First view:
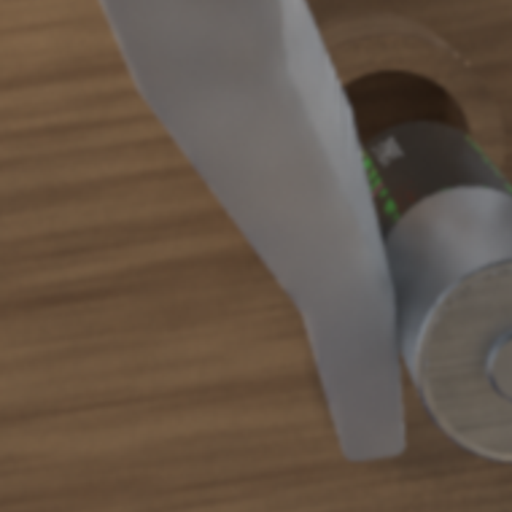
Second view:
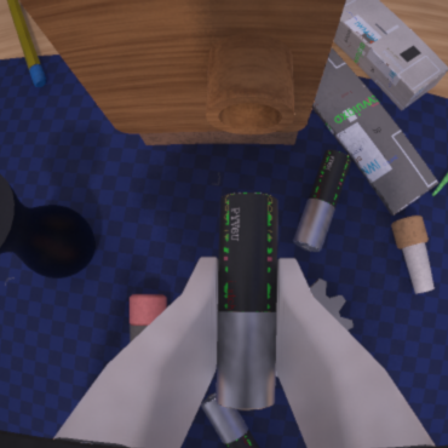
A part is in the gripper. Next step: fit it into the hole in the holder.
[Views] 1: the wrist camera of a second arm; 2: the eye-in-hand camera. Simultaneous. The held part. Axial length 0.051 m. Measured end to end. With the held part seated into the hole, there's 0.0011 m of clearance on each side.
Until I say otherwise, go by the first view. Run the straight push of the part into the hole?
Yes. It's lined up and straight, so slide it straight in.
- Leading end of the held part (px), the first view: (419, 198)
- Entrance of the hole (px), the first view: (391, 150)
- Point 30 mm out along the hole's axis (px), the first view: (433, 218)
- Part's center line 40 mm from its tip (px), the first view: (496, 321)
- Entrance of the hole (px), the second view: (250, 117)
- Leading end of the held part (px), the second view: (248, 199)
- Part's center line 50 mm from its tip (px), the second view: (245, 403)
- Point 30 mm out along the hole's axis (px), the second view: (249, 229)
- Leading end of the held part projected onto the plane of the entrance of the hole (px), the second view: (249, 117)
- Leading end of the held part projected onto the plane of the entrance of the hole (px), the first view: (389, 148)
